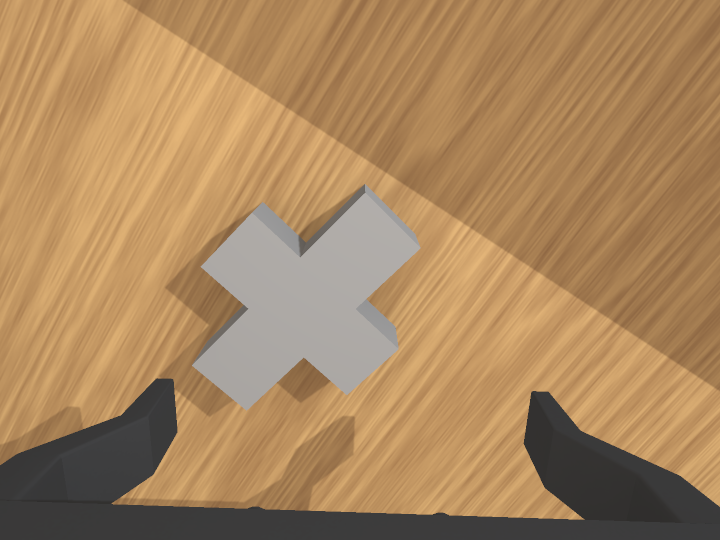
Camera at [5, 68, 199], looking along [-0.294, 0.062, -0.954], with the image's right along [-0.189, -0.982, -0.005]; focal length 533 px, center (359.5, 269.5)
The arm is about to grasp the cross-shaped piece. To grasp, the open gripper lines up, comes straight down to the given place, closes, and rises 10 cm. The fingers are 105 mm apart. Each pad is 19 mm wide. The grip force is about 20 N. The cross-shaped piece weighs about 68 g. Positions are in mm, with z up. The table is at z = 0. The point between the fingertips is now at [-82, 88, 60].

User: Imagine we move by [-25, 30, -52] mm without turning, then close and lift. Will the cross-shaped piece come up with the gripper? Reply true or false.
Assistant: false

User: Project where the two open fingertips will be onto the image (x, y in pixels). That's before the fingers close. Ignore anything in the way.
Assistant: [164, 401] and [421, 409]

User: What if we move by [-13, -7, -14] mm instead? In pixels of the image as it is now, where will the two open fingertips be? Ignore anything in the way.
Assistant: [220, 414] and [538, 425]

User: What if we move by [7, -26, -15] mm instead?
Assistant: [263, 349] and [592, 360]

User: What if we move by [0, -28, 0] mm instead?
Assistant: [265, 391] and [620, 403]

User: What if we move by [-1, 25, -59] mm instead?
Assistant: [165, 338] and [423, 347]
